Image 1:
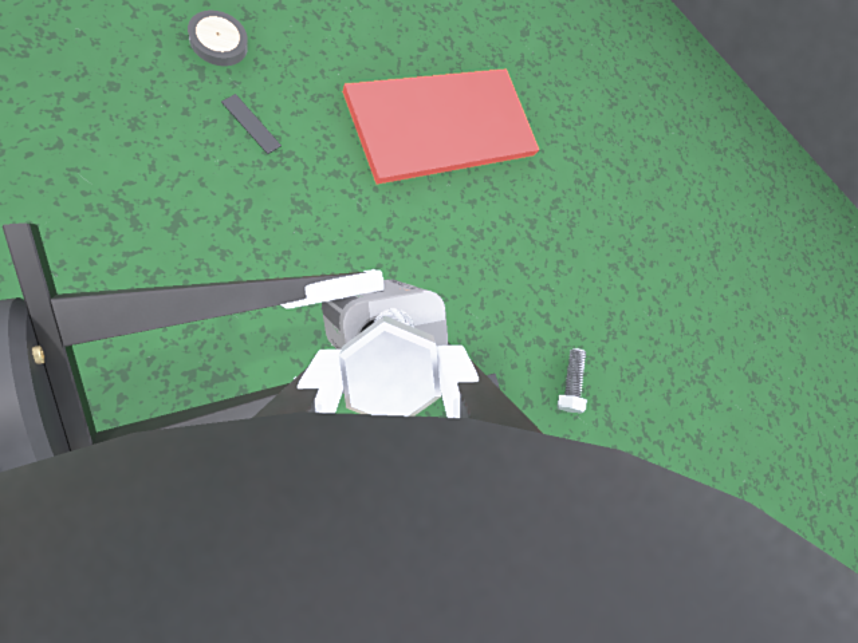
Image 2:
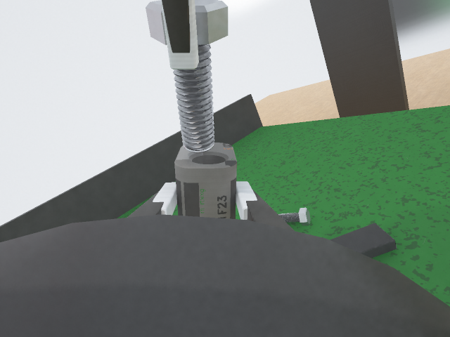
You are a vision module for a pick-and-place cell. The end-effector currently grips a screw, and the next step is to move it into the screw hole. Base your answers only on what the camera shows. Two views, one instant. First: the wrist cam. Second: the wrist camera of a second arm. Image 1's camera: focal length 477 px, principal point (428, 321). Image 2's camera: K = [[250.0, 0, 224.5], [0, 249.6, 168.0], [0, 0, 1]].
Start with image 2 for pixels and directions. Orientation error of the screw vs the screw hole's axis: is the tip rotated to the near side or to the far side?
far side
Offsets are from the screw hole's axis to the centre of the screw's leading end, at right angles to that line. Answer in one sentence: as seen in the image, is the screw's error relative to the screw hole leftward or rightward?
Its error is leftward.
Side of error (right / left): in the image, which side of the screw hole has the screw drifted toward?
Left
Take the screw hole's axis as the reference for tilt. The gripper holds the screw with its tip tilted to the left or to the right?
The tip is tilted to the right.
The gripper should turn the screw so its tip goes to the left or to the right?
So the tip goes to the left.
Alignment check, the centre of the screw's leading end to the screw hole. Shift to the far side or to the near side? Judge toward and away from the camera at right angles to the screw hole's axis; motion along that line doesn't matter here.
near side
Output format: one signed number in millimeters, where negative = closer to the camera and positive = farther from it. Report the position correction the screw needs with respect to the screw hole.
-4
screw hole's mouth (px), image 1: (380, 339)
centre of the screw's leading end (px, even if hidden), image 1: (393, 328)
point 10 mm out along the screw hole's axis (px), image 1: (388, 345)
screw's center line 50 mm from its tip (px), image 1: (391, 367)
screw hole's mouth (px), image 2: (208, 157)
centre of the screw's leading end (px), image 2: (198, 144)
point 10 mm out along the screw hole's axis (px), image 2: (208, 137)
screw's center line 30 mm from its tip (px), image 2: (193, 85)
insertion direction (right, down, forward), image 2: [-0.01, 0.93, 0.36]
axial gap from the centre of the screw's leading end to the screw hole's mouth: 5 mm
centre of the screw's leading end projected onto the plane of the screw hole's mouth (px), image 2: (199, 154)
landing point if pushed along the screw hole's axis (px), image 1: (389, 325)
